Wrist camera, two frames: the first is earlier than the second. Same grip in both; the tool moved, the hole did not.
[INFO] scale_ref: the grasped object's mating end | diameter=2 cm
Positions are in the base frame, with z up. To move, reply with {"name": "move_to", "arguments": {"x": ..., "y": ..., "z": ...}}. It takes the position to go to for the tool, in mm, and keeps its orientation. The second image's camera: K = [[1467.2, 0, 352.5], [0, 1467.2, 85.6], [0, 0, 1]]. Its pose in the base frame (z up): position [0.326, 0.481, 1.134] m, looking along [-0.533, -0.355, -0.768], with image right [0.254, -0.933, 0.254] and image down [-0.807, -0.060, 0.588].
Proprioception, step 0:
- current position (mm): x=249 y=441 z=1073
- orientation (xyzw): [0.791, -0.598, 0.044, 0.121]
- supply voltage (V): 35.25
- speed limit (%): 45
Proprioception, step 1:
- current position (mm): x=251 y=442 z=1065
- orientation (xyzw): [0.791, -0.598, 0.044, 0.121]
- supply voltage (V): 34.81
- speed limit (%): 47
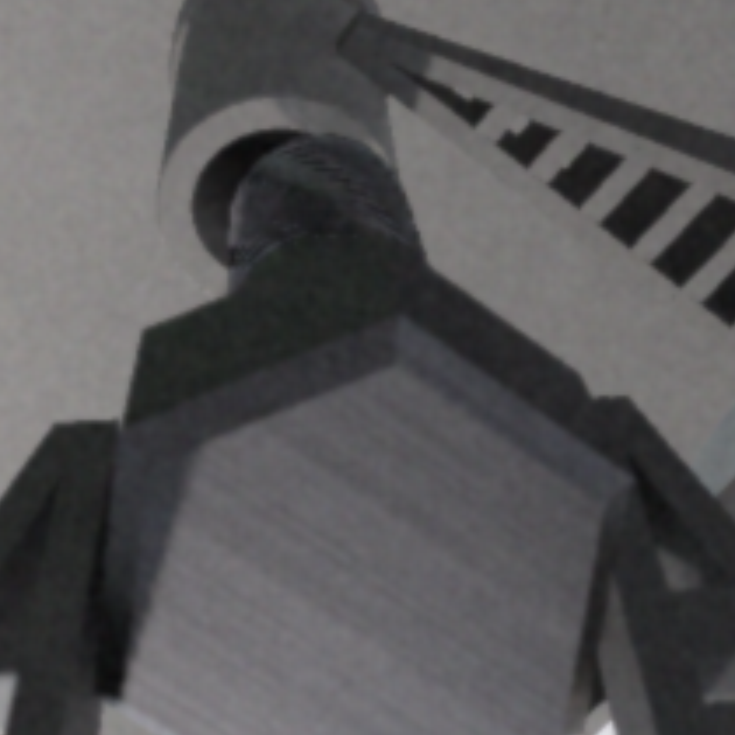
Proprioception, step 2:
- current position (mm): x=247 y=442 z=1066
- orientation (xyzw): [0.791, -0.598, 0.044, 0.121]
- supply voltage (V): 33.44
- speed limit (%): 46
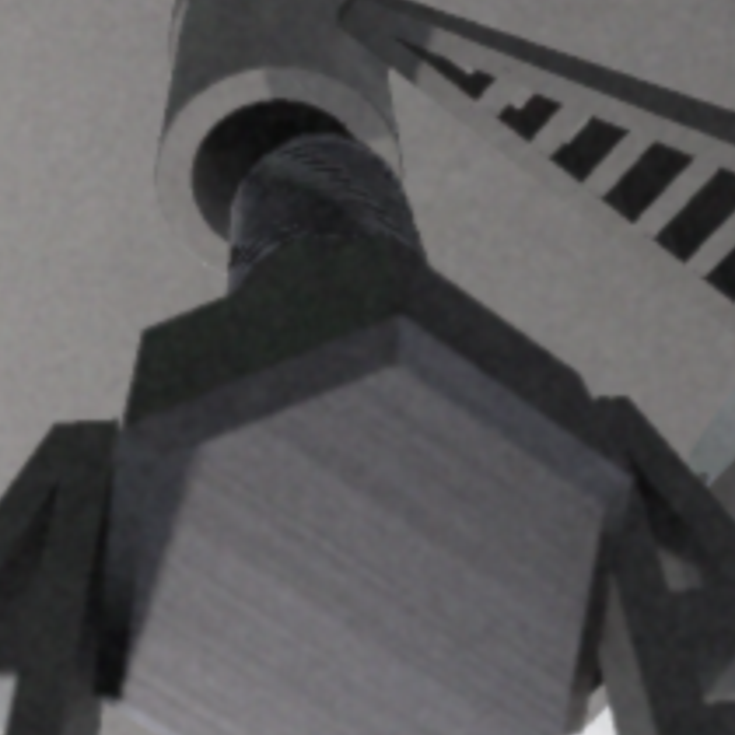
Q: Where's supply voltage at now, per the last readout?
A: 33.44 V

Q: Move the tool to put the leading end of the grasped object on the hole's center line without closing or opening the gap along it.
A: {"name": "move_to", "arguments": {"x": 246, "y": 446, "z": 1065}}

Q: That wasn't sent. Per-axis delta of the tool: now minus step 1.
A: x=-4 y=0 z=1

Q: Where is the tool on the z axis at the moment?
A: 1066 mm
